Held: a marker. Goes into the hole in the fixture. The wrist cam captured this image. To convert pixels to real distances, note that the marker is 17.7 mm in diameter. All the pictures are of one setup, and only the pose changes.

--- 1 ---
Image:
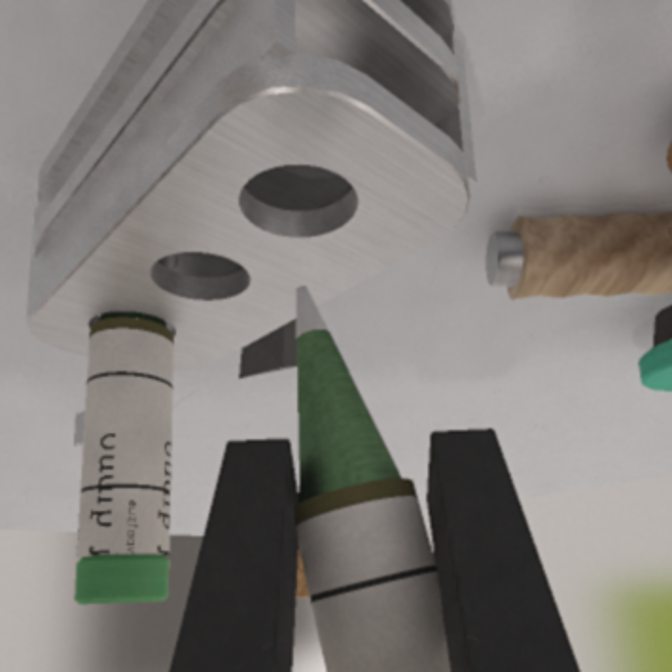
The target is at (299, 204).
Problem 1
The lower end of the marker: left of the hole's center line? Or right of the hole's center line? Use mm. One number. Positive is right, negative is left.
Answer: 0.1
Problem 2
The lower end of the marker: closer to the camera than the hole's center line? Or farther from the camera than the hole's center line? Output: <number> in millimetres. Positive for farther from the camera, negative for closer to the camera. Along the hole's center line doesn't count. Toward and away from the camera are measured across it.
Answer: 2.4
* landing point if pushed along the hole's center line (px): (299, 213)
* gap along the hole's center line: 13.0 mm

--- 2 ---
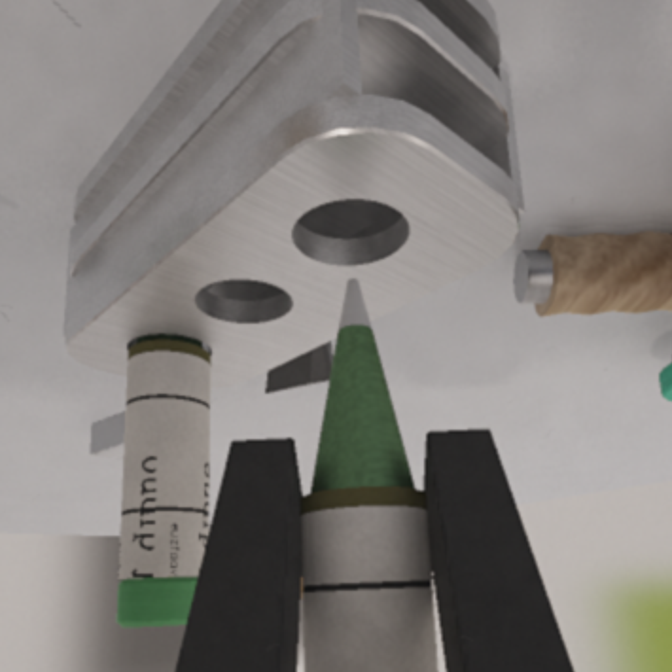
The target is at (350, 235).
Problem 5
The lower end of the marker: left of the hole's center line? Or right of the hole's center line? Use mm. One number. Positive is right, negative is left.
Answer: 0.0
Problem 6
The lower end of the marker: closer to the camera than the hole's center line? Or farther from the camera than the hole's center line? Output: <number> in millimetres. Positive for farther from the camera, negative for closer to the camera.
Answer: 0.0
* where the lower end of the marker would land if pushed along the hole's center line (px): (350, 235)
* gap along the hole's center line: 7.8 mm

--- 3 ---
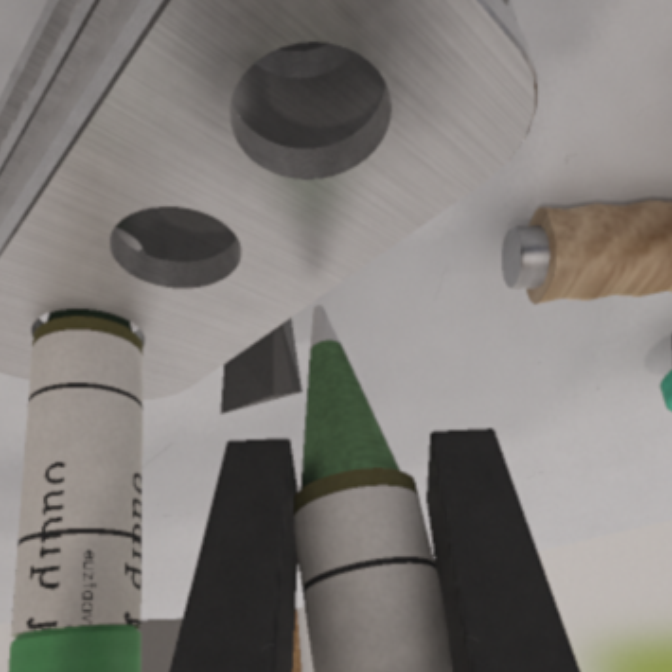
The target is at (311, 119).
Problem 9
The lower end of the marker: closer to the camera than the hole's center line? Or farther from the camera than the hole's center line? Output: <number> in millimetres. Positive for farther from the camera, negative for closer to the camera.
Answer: 33.5
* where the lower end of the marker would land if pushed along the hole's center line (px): (316, 289)
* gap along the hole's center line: 3.6 mm

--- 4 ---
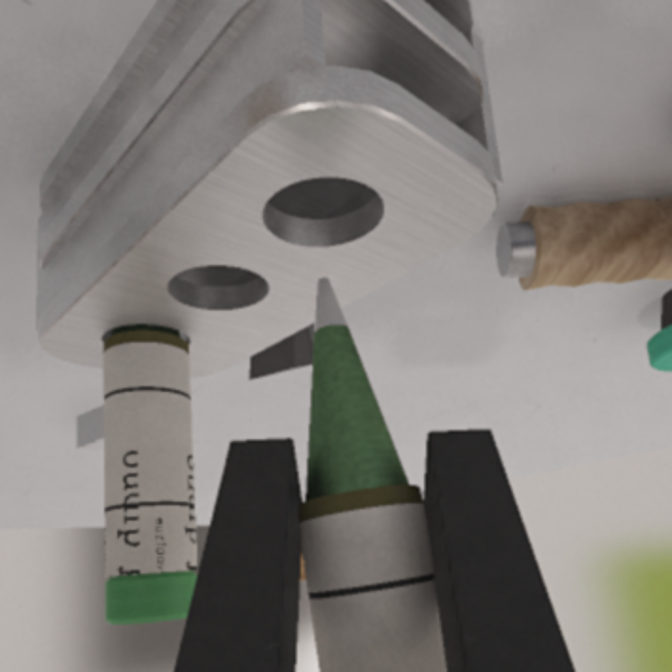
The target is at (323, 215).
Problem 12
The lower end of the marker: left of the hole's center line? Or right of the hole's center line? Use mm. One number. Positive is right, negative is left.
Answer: -0.9
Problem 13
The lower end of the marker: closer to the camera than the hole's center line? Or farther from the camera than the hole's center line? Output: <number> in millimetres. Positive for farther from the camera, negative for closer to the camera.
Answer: 2.3
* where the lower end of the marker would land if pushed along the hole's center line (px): (318, 224)
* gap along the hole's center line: 9.3 mm

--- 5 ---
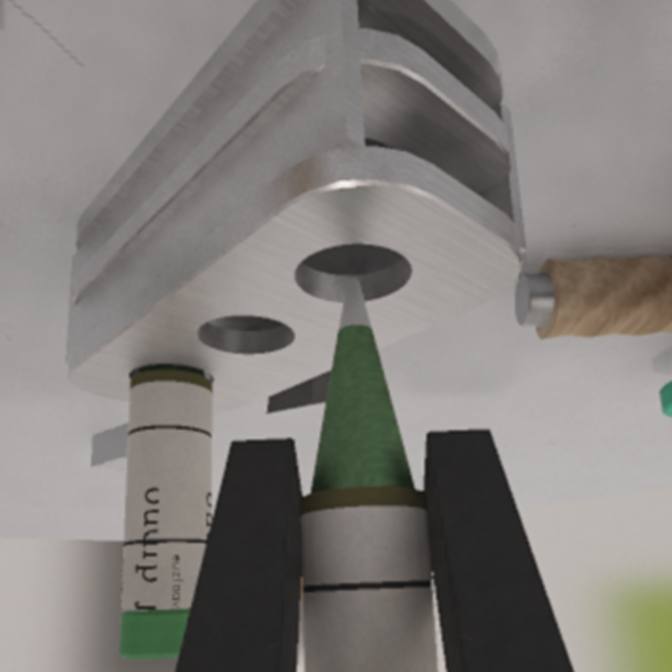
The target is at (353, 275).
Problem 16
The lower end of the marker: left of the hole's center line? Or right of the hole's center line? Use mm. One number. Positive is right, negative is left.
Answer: -0.1
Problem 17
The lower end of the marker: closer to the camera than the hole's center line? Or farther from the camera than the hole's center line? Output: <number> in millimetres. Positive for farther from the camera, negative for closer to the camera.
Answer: -1.7
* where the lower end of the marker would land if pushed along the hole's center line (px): (352, 270)
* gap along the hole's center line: 1.8 mm

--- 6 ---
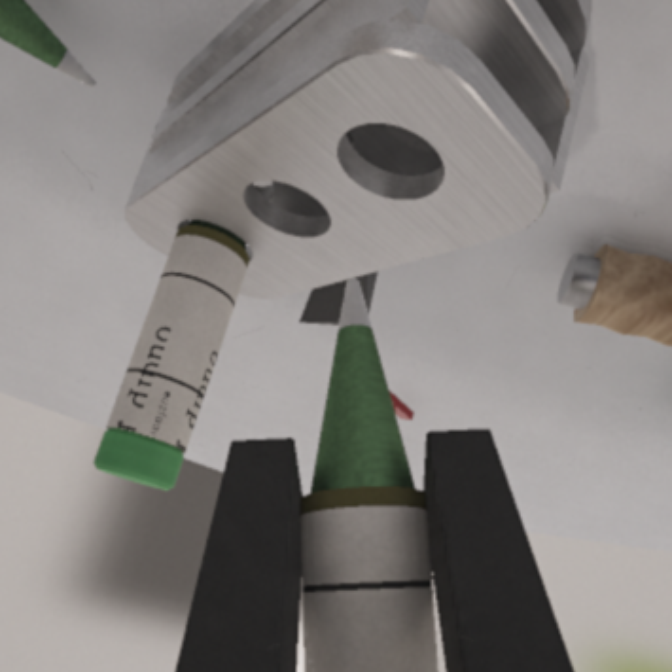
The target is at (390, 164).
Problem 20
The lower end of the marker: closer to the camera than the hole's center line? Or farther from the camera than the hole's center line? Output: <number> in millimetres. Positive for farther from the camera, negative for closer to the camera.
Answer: -3.5
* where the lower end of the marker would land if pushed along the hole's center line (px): (391, 150)
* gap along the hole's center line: 23.6 mm

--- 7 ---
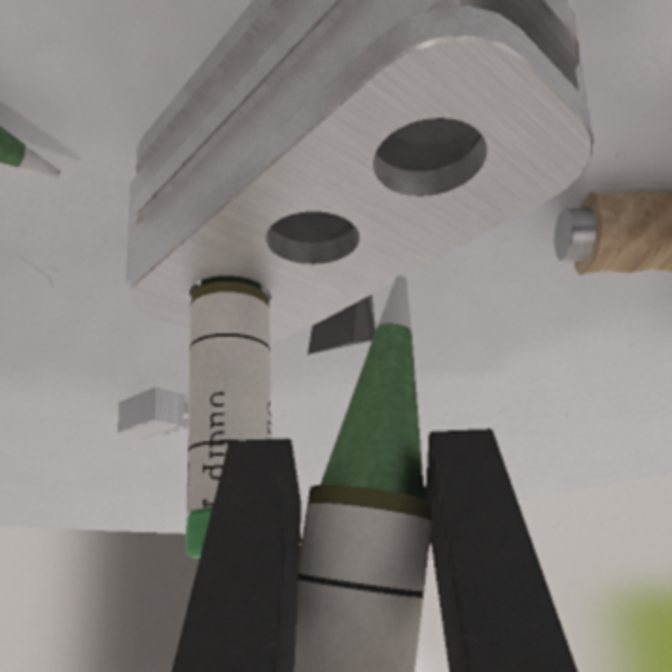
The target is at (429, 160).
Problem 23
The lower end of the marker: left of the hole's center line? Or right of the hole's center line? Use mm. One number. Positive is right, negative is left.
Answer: -5.7
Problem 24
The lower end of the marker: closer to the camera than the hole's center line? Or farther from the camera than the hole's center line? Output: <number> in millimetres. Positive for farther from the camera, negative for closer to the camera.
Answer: -2.6
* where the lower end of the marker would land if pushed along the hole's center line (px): (392, 154)
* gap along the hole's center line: 21.8 mm

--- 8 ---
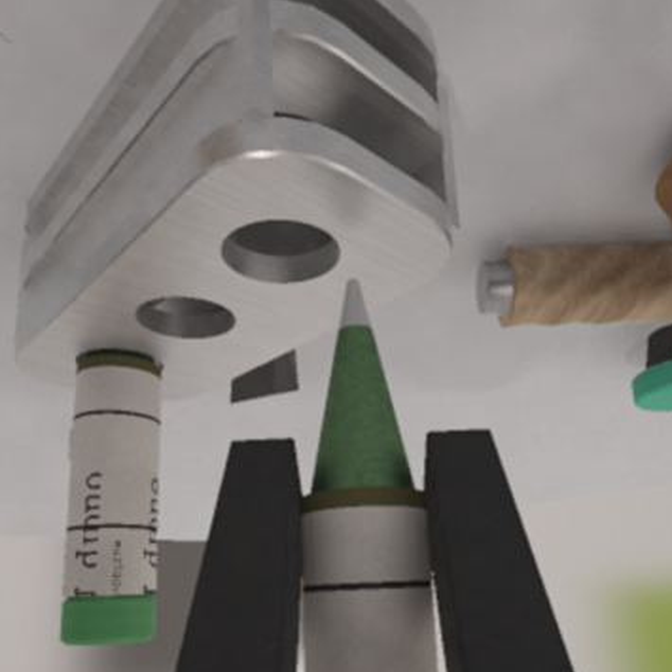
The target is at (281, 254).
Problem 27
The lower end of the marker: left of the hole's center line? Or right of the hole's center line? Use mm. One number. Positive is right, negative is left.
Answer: 10.9
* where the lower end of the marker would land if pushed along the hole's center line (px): (351, 252)
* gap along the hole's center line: 4.9 mm
